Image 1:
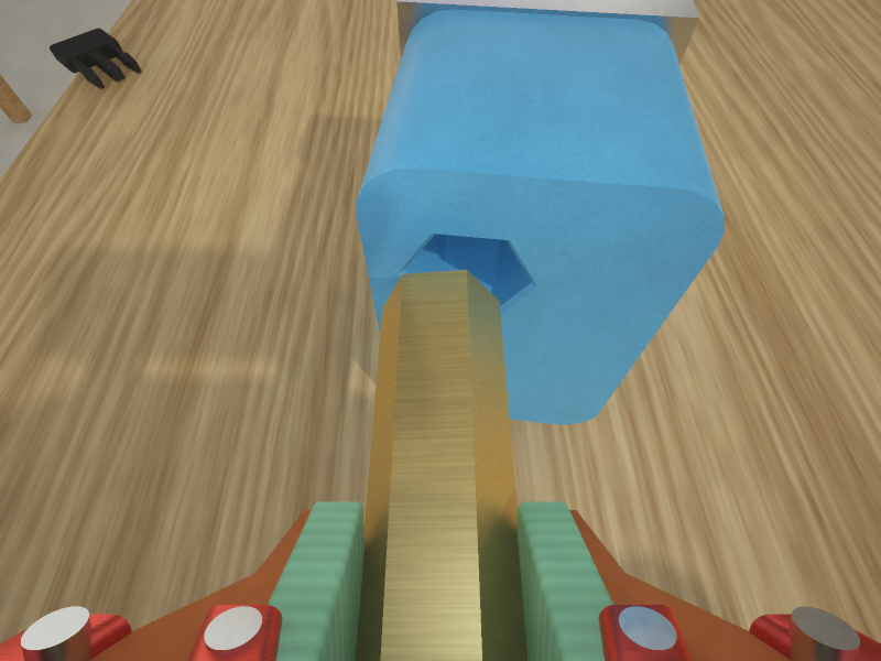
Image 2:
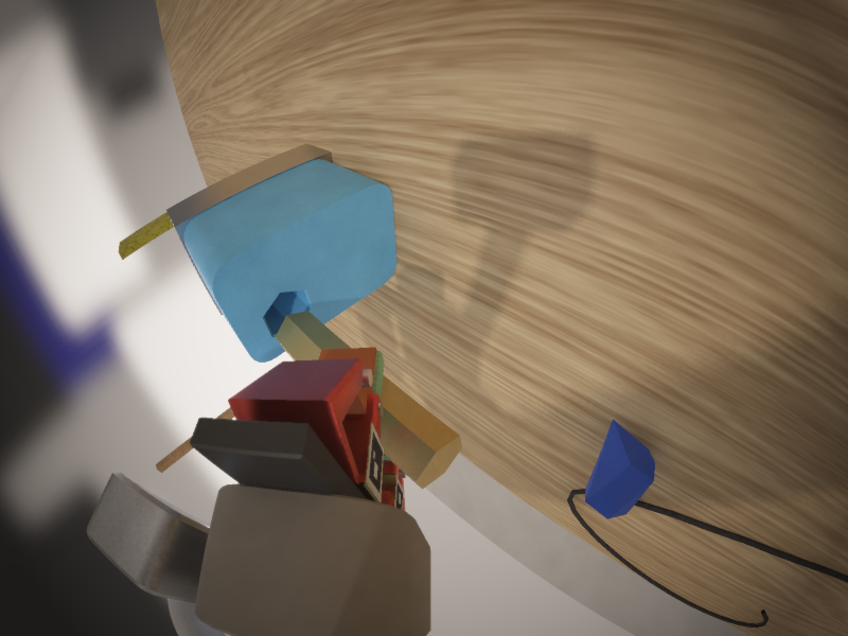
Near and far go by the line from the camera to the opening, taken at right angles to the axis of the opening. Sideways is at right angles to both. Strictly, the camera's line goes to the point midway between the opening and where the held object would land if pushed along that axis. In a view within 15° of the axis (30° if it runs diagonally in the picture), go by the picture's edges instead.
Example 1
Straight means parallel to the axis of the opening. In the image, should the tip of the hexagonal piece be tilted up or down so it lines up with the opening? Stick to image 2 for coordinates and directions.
up
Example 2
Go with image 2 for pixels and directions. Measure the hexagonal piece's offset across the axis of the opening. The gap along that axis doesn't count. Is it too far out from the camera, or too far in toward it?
Too far out from the camera, 4 mm.
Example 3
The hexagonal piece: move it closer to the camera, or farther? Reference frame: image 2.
Closer
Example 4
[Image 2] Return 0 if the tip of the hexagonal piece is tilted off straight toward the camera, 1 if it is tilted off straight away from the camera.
1
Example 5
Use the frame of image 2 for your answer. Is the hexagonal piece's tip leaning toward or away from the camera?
It's leaning away from the camera.
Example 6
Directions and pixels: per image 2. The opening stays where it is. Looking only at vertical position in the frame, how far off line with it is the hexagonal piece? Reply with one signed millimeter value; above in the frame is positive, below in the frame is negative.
-3 mm
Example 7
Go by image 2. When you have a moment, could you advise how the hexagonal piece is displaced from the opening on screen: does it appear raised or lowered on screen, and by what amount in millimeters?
Lowered, 3 mm
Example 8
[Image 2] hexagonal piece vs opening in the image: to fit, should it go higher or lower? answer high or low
high
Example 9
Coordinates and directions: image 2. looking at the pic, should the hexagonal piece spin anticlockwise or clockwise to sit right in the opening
clockwise
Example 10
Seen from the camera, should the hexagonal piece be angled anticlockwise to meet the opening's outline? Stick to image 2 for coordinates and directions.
No
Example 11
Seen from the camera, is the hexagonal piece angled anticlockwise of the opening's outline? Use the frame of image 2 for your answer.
Yes
